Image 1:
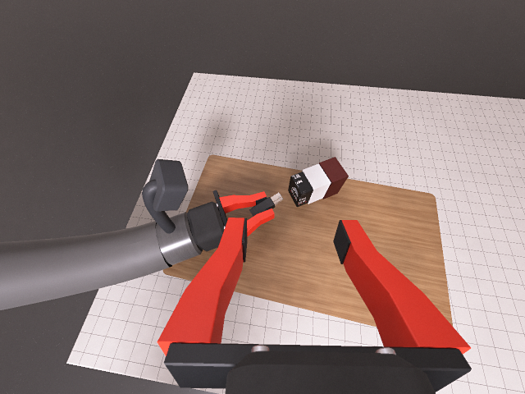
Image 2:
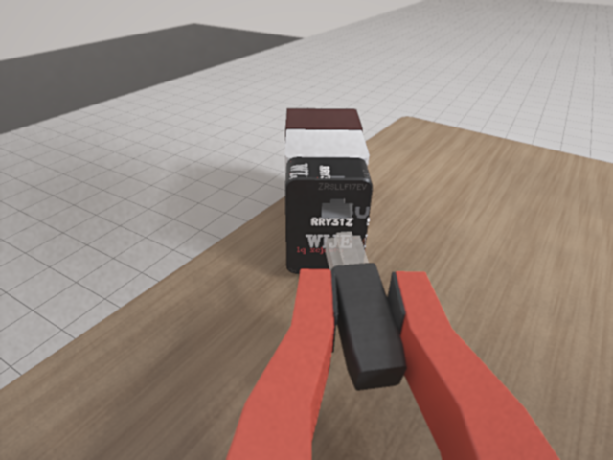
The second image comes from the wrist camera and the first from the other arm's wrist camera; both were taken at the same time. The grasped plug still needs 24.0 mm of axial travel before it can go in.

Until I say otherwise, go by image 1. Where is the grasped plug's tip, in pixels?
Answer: (281, 196)

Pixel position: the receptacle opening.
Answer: (295, 191)

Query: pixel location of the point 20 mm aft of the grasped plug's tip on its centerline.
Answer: (269, 203)

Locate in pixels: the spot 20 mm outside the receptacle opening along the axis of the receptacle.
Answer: (283, 196)

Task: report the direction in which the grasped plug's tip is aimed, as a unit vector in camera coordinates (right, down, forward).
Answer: [0.85, -0.53, 0.07]

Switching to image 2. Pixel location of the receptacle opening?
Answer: (336, 211)

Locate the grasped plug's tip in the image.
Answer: (342, 242)

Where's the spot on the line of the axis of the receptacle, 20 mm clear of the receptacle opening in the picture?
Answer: (340, 241)

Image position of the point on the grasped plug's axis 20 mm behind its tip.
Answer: (355, 288)

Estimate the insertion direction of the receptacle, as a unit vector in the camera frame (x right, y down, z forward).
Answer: [-0.01, -0.58, 0.81]

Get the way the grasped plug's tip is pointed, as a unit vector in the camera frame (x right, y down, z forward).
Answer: [-0.14, -0.70, 0.70]

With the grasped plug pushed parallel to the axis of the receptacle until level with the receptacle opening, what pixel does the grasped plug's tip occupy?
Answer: (337, 206)

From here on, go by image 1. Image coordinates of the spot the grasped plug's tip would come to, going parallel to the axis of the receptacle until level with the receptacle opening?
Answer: (296, 190)

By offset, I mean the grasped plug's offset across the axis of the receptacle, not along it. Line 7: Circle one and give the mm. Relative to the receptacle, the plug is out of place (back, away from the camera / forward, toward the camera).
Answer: Forward, toward the camera, 2.1 mm

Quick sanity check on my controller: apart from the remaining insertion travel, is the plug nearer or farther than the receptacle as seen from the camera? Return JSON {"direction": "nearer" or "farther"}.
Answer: {"direction": "nearer"}

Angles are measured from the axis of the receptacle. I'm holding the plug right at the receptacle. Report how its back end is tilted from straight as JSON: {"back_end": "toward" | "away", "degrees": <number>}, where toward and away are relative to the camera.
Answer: {"back_end": "away", "degrees": 6}

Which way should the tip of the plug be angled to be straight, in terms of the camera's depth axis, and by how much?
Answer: Away from the camera, 6°

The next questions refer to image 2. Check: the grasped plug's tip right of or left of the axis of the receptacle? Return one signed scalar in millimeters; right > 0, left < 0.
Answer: 0.4

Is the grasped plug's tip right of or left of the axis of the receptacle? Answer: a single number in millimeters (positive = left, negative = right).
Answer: -0.4
